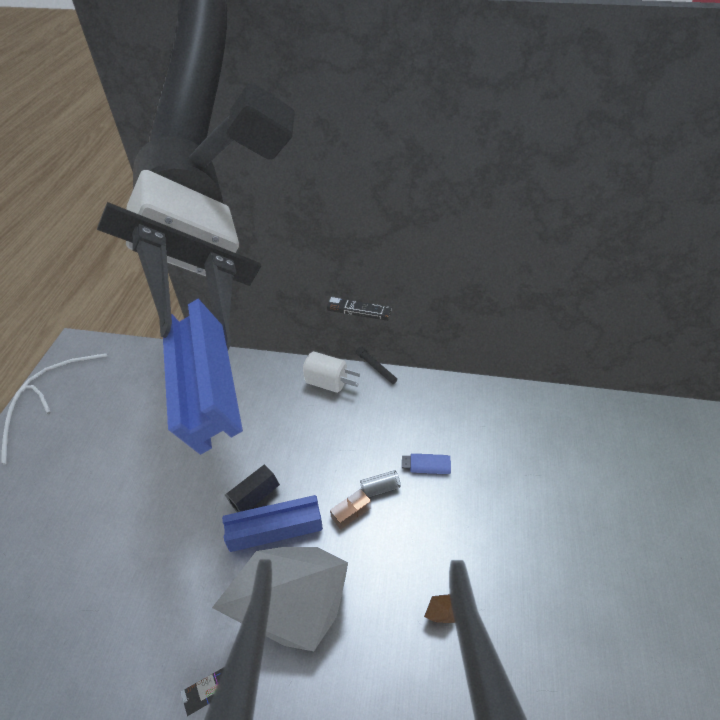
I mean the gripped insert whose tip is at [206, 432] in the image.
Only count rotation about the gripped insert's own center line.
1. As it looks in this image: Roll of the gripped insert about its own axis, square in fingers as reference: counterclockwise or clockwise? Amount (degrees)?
clockwise, 31°

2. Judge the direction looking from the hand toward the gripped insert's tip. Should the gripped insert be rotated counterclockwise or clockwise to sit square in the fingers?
clockwise

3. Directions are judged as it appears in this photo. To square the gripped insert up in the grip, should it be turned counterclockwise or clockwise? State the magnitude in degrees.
counterclockwise, 31°
